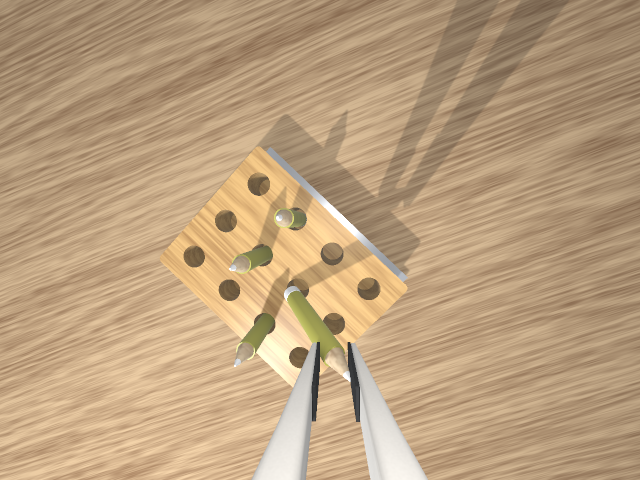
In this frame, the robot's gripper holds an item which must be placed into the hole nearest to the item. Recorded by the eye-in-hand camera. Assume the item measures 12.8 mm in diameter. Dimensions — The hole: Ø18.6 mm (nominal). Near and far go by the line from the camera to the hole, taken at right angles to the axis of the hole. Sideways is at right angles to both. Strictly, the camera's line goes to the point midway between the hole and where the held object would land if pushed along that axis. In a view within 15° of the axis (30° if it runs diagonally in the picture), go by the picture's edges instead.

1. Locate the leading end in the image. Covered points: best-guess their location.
(291, 292)
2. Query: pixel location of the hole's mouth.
(297, 289)
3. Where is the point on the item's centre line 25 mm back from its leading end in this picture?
(302, 309)
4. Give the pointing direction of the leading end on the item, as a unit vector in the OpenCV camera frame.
[-0.41, -0.26, 0.87]
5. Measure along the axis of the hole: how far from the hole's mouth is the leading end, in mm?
Unclear from this far: about 0 to 12 mm. A closer look would settle it.
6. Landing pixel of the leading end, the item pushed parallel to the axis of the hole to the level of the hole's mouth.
(292, 290)
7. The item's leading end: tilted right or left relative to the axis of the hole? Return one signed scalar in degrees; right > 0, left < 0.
-31
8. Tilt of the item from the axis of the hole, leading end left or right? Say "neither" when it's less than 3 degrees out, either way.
Left
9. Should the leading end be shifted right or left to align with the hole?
Right
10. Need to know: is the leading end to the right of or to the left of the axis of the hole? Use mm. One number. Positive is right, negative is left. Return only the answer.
-3.0
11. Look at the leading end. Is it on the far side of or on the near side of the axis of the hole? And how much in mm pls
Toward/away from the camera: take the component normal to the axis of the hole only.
Far side, 3.2 mm
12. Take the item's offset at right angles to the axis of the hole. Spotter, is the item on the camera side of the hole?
No
